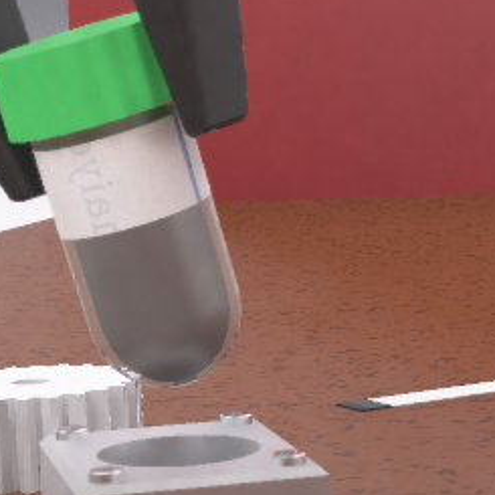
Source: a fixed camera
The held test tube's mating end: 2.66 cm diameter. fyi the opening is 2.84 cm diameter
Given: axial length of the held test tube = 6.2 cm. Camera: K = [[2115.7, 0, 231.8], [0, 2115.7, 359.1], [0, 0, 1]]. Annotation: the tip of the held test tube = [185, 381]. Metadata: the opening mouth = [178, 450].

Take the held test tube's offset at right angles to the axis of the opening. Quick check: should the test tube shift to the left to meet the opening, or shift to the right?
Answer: It should shift to the left.
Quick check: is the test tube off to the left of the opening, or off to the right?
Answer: It's off to the right.
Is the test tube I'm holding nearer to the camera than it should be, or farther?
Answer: It's farther than it should be.
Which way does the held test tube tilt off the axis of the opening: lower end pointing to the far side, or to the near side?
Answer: Far side
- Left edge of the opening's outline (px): [96, 455]
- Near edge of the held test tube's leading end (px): [186, 385]
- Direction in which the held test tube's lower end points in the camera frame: [0.28, 0.93, 0.23]
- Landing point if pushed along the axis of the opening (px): [189, 446]
